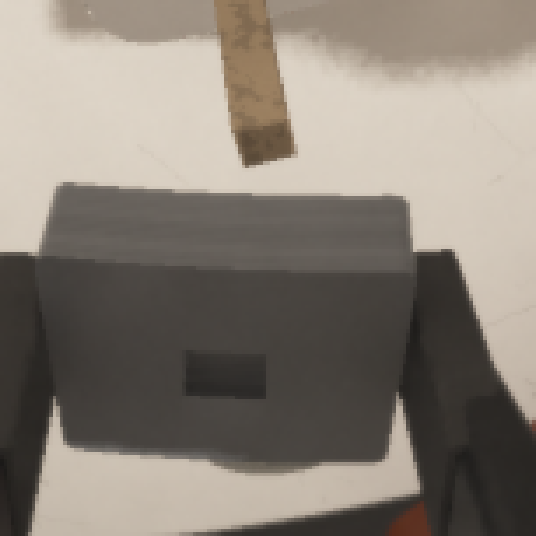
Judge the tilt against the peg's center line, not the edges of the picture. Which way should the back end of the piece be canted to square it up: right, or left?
It should be canted right.

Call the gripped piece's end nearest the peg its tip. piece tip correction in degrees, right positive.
-8

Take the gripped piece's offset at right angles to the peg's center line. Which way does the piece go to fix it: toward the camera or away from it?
Toward the camera, 1.9 mm.

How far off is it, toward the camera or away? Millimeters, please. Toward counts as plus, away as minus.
-1.9 mm

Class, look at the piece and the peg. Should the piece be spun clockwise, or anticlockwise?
anticlockwise

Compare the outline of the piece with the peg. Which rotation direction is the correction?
Counterclockwise

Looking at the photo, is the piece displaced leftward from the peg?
Yes

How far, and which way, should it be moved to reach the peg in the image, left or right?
6.1 mm right

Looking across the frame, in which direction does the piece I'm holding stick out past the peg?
To the left.
